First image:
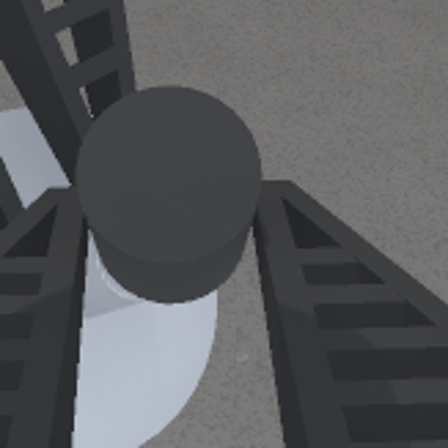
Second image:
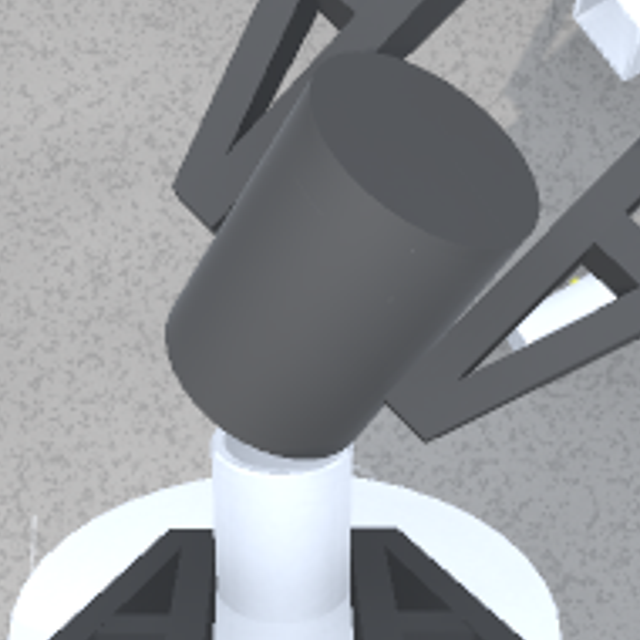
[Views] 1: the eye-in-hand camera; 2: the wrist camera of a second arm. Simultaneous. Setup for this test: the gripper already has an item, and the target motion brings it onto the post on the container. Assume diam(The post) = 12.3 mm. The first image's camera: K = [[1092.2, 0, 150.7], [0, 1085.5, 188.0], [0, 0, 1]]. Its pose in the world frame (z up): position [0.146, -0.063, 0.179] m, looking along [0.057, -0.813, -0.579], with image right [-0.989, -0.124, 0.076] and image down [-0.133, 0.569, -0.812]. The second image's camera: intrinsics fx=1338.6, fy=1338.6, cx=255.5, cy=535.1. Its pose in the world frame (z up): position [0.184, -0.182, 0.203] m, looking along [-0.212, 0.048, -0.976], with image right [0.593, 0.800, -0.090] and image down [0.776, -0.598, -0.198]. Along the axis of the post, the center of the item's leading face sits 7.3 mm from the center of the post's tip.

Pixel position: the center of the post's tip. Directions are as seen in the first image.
[137, 253]
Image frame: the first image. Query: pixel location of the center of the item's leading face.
[170, 229]
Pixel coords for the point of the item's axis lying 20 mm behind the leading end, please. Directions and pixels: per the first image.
[169, 185]
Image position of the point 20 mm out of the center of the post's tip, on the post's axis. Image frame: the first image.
[231, 219]
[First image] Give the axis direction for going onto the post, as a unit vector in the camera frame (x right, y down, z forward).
[-0.53, 0.24, 0.81]
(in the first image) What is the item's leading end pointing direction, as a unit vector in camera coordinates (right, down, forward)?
[0.02, 0.27, 0.96]
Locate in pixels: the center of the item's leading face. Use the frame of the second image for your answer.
[267, 369]
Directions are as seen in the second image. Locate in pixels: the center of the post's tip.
[281, 439]
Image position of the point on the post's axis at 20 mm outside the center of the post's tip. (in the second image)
[279, 214]
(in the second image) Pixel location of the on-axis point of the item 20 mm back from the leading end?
[392, 195]
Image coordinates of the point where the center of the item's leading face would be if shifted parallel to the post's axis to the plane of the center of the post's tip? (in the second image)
[268, 446]
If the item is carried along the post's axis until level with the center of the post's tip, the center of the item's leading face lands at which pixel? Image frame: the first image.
[139, 241]
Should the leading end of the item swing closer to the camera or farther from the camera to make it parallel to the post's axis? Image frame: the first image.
Closer
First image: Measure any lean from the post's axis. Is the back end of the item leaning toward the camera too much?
Yes
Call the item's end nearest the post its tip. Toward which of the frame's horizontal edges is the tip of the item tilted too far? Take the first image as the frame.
Toward the bottom edge
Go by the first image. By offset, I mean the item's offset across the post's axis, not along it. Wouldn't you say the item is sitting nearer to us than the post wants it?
No
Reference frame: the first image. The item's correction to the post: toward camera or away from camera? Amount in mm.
Toward camera, 1 mm.
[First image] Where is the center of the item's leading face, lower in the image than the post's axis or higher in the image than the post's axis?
Higher
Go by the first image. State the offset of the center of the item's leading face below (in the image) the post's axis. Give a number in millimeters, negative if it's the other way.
-1
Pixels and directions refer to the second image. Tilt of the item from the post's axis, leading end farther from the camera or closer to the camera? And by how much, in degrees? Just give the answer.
Farther, 20 degrees
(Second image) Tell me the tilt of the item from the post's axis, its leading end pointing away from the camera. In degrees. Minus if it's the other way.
+20
